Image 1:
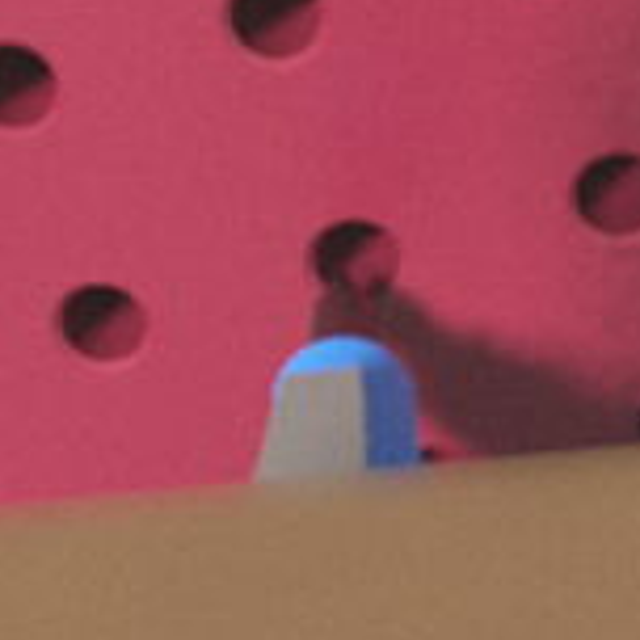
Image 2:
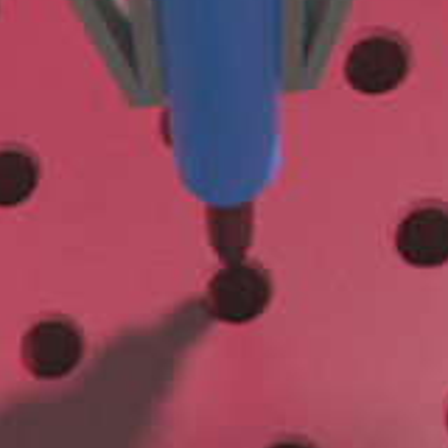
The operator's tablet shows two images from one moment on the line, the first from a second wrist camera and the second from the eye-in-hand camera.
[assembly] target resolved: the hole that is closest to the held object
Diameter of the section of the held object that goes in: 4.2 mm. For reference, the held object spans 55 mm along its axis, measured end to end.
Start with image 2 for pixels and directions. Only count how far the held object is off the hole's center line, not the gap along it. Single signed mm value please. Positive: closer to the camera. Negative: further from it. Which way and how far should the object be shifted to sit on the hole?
1
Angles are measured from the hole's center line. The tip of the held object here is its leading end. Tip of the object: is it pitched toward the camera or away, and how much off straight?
Away, 4°
